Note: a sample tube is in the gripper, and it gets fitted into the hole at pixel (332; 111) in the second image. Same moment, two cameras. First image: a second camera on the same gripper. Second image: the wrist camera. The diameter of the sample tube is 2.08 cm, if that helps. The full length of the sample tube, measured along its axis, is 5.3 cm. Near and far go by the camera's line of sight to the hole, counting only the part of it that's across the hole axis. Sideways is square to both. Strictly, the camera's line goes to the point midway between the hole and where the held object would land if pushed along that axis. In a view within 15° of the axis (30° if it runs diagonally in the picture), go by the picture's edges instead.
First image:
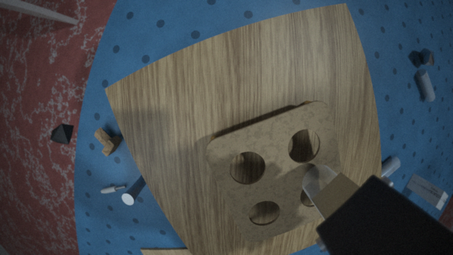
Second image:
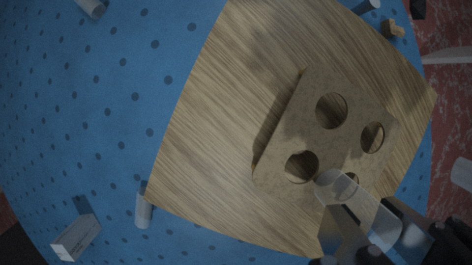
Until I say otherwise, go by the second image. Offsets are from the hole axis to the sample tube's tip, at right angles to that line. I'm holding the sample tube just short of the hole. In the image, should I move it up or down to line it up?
up
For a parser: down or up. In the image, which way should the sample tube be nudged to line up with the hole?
up
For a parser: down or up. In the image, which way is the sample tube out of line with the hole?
down
